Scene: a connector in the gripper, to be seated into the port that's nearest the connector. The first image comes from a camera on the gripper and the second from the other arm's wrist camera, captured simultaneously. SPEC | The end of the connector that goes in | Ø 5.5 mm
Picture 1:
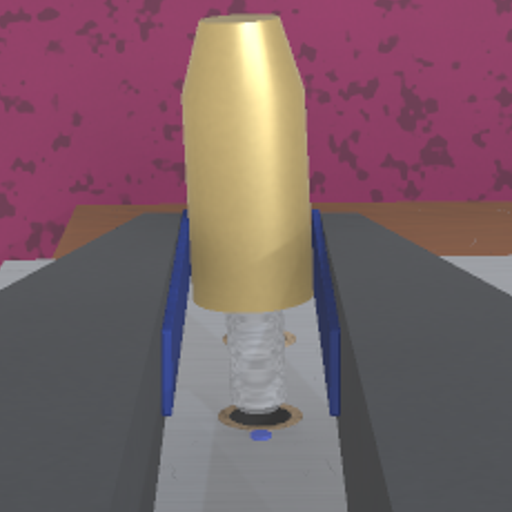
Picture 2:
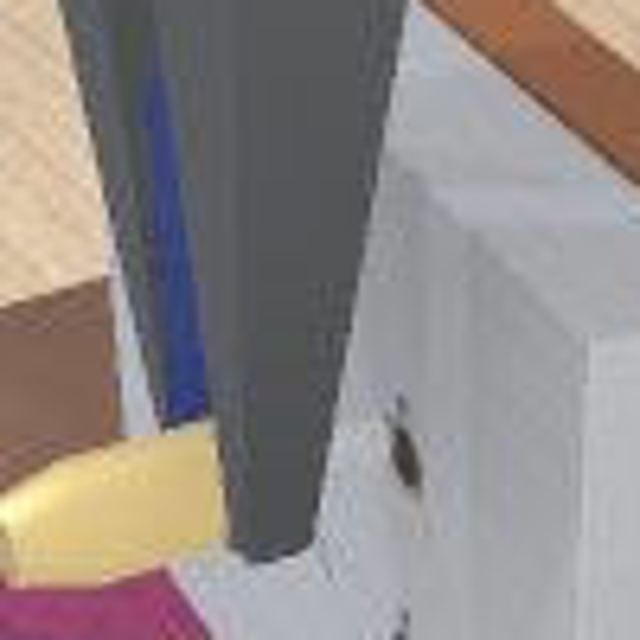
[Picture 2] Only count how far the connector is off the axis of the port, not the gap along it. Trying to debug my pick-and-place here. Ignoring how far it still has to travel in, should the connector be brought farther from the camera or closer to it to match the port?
Farther
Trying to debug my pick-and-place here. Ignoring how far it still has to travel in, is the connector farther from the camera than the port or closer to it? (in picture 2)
Closer
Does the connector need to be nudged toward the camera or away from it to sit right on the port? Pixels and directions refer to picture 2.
Away from it
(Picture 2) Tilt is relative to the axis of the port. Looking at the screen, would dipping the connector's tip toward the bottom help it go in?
Yes
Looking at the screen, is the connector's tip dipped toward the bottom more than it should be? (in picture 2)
No
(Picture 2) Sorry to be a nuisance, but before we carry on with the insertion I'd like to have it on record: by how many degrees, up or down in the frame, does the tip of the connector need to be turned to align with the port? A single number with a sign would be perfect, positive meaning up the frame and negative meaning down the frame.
-2°
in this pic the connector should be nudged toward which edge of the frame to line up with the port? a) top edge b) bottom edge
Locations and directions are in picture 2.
b
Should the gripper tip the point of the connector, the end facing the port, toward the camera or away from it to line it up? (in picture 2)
Toward the camera
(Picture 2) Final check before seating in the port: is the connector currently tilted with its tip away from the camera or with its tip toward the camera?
It is tilted with its tip 2° away from the camera.
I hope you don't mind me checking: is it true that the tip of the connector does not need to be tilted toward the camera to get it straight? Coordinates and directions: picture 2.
No
